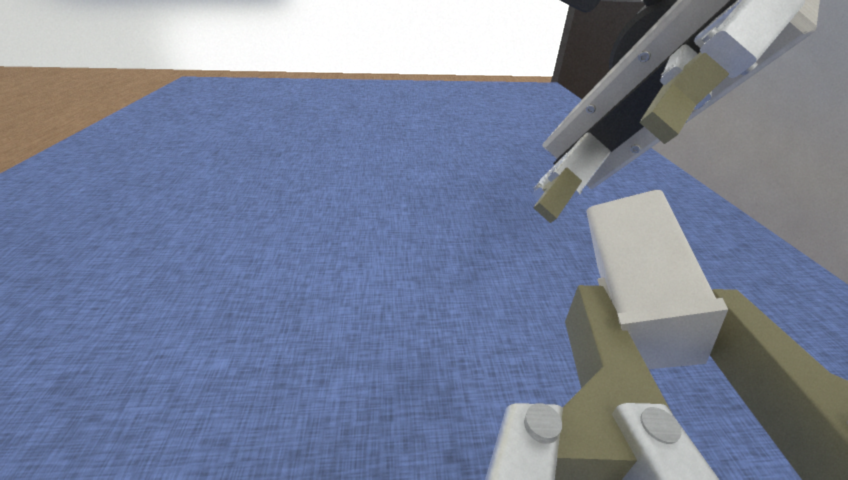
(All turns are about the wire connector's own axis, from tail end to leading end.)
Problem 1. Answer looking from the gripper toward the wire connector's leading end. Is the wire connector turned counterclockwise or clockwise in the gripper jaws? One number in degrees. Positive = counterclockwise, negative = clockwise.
27
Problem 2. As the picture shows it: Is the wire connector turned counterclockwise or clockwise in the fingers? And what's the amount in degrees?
27° counterclockwise
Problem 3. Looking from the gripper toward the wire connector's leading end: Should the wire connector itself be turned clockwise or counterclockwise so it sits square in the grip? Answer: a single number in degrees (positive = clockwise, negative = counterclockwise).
27
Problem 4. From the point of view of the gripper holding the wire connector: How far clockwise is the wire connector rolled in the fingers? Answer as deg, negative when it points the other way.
-27
